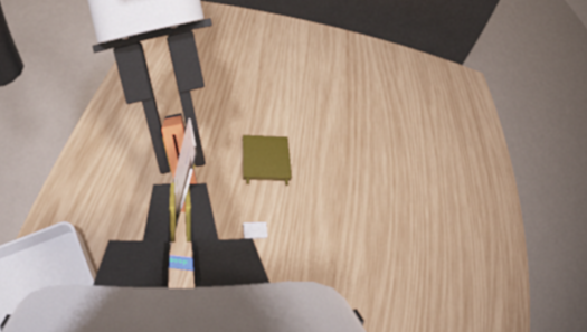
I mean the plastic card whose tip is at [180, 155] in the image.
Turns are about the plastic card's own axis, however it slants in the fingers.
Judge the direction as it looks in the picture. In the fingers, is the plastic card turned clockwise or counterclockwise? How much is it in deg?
14.2° clockwise
